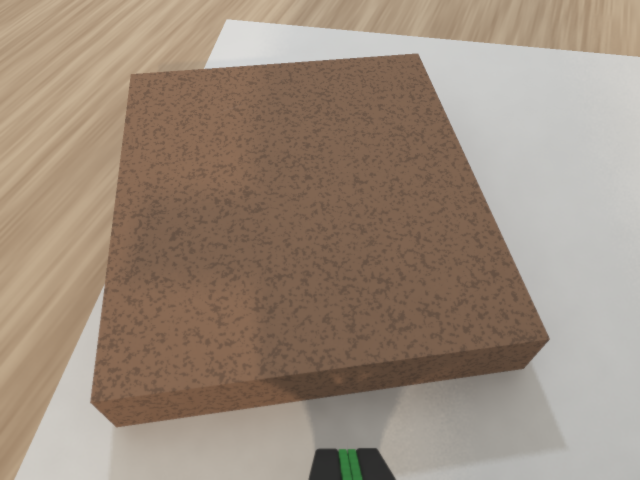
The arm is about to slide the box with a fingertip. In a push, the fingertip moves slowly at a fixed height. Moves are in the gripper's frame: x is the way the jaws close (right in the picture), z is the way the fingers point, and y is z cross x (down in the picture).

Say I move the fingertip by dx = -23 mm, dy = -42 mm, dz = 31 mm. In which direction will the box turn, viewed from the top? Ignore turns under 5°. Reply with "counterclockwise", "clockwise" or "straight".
clockwise

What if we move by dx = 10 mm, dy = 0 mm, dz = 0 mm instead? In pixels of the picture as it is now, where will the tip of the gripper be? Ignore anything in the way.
[383, 474]

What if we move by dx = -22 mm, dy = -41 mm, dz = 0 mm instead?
[260, 318]

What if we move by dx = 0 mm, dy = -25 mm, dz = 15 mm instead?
[342, 365]
